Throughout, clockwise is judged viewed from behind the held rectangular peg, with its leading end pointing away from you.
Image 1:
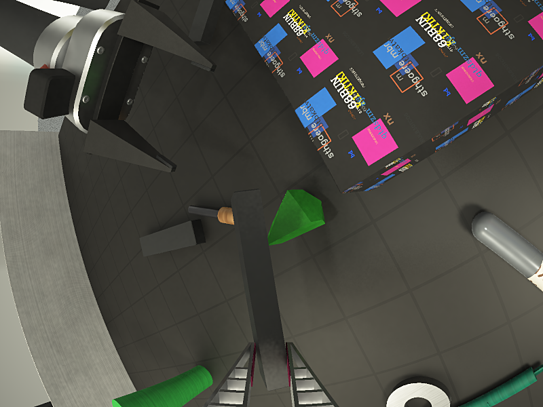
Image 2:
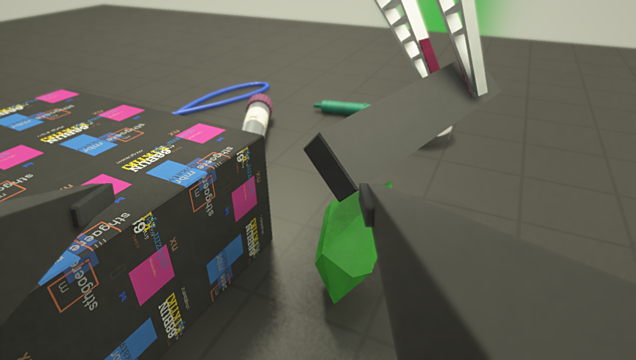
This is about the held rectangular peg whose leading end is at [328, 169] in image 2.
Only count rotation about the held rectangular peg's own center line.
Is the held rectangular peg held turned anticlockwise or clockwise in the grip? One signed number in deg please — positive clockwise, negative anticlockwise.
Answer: 12
